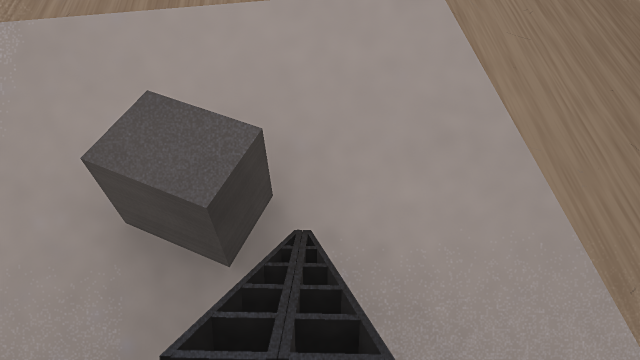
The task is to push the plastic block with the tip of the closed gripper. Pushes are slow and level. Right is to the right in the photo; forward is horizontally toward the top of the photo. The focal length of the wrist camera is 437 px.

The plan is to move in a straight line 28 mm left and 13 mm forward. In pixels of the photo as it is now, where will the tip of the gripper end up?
[228, 204]

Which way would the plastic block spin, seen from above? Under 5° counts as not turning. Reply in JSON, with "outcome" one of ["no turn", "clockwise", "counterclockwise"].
{"outcome": "no turn"}

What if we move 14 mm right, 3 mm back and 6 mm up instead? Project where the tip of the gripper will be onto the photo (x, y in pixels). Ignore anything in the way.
[344, 233]

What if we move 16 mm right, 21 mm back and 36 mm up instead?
[358, 240]
